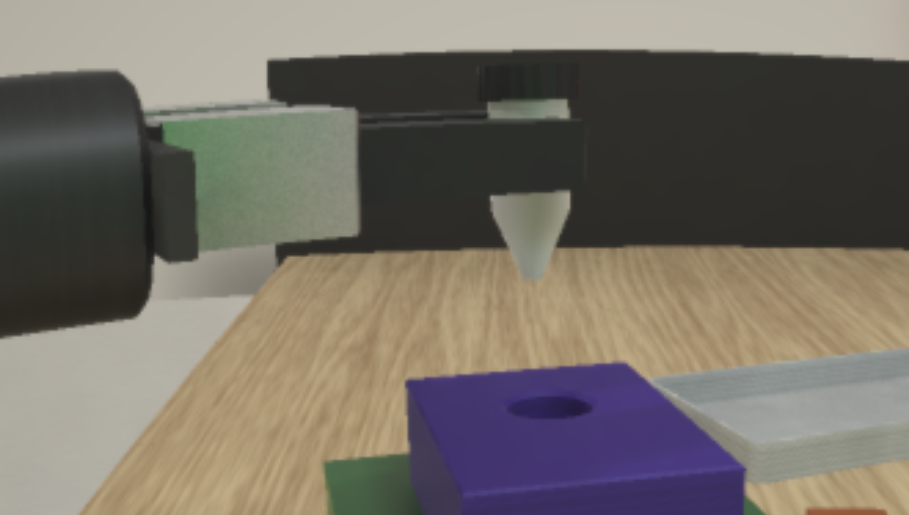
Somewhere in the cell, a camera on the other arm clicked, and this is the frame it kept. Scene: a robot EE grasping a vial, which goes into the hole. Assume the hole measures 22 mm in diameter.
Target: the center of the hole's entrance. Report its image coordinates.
(549, 403)
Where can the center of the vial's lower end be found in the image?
(532, 278)
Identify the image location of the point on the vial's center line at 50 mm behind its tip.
(527, 80)
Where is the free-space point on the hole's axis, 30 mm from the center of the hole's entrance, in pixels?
(548, 290)
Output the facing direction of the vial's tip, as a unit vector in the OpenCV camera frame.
[0.01, 0.93, 0.36]
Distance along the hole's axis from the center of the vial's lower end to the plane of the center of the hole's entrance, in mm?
32.3 mm
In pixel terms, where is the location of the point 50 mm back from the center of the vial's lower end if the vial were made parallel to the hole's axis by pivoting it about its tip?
(531, 81)
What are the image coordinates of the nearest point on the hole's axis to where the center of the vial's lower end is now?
(548, 281)
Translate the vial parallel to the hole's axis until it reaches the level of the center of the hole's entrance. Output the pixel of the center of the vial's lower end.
(534, 399)
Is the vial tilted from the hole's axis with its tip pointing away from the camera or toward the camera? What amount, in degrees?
toward, 2°
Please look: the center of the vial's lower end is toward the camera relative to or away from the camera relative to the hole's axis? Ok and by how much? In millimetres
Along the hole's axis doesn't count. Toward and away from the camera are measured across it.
Unclear from this view: probably between 3.0 mm away and 13.0 mm away. A closer look or another angle would help.
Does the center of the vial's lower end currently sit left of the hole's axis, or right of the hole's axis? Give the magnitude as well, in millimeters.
left, 4.0 mm
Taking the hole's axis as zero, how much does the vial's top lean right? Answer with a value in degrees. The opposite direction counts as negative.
-1
